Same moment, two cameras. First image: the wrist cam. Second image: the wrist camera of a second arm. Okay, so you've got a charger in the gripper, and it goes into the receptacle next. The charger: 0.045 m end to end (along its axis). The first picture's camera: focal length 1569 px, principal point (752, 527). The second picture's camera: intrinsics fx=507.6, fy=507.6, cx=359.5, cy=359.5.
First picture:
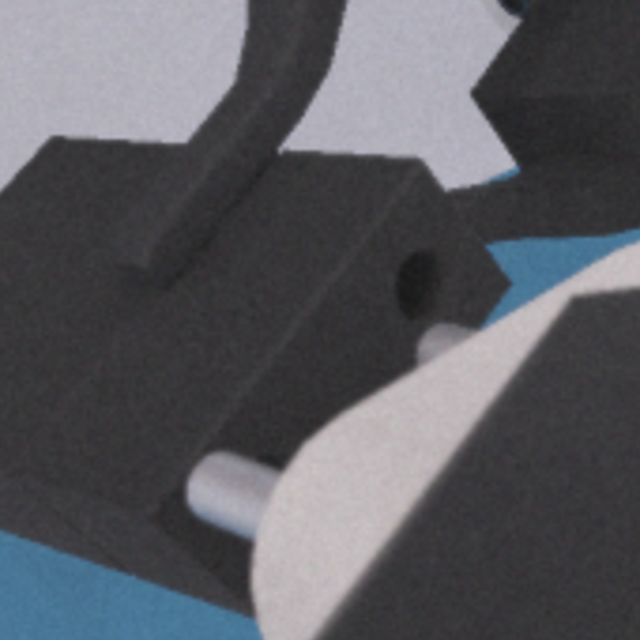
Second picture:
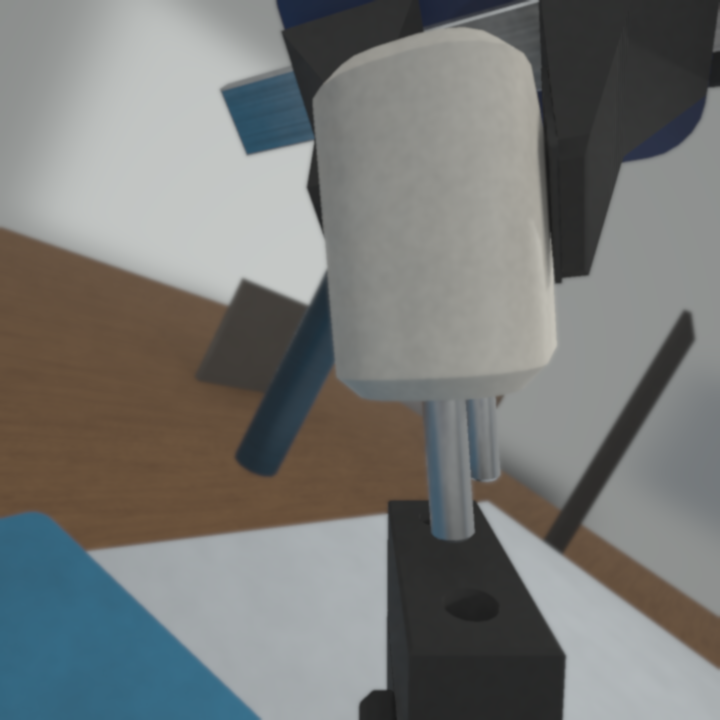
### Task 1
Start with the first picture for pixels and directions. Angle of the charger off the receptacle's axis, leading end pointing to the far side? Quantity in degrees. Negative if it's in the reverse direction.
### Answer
-3

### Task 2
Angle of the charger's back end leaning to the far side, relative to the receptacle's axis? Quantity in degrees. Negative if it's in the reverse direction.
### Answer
3

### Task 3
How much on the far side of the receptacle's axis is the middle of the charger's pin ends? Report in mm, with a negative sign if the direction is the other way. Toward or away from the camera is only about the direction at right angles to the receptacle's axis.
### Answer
-5

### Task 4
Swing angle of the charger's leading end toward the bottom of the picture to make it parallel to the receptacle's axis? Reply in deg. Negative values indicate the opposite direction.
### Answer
5

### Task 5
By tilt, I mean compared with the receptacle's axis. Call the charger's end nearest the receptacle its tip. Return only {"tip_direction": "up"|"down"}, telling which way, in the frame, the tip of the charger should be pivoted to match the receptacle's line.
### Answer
{"tip_direction": "down"}

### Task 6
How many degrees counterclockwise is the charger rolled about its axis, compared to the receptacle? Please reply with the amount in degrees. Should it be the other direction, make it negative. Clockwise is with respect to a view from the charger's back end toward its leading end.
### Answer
-23

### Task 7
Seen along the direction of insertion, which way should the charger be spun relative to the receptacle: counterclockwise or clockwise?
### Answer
It should be spun counterclockwise.

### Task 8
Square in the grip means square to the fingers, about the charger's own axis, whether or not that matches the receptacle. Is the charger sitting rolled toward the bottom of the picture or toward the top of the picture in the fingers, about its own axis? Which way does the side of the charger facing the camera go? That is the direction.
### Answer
up
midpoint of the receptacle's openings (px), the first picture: (349, 387)
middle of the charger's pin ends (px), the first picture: (331, 414)
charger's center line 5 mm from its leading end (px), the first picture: (382, 432)
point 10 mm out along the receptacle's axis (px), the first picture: (447, 407)
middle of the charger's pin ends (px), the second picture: (470, 502)
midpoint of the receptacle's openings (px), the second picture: (452, 553)
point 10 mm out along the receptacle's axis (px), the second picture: (454, 467)
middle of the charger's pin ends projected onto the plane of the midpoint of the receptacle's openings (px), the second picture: (470, 537)
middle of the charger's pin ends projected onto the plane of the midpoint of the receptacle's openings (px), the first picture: (290, 406)
